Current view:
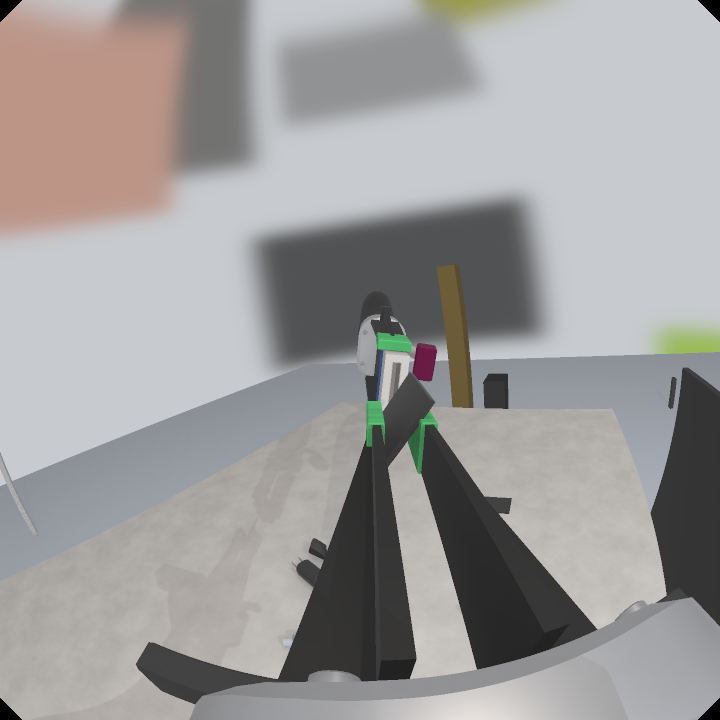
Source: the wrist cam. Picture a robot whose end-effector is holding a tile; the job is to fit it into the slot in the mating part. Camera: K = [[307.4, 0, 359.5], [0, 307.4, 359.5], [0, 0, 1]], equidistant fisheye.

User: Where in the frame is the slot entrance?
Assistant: [393, 395]

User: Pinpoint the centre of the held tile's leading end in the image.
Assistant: [392, 401]

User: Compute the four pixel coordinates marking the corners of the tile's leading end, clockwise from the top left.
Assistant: [409, 371], [413, 374], [376, 429], [371, 427]

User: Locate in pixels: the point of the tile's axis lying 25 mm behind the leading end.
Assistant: [397, 415]

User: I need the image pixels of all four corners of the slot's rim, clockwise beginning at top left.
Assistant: [393, 362], [401, 363], [393, 425], [385, 425]

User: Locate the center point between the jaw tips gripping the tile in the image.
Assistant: [394, 423]

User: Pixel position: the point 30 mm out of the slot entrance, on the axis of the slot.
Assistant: [398, 410]

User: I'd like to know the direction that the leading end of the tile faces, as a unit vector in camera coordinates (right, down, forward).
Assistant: [0.02, -0.15, 0.99]

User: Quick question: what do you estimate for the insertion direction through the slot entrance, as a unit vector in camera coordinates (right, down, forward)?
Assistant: [0.02, -0.15, 0.99]

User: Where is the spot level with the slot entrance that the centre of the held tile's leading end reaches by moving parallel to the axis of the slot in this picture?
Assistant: [390, 393]

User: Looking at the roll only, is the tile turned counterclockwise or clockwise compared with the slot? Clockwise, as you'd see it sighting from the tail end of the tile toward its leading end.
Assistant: Clockwise

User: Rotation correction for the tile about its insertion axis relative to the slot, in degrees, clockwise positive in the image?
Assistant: -27

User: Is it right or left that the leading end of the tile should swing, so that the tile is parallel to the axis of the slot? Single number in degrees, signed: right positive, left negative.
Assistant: 0

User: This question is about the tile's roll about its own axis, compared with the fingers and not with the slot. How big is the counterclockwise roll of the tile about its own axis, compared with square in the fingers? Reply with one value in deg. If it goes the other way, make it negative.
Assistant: -32

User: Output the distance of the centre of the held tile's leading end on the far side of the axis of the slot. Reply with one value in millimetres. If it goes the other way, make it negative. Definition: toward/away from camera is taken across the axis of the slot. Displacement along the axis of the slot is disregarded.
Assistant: -1.9

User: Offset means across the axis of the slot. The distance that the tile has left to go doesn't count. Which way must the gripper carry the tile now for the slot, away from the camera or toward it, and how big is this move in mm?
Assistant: Away from the camera, 1.9 mm.
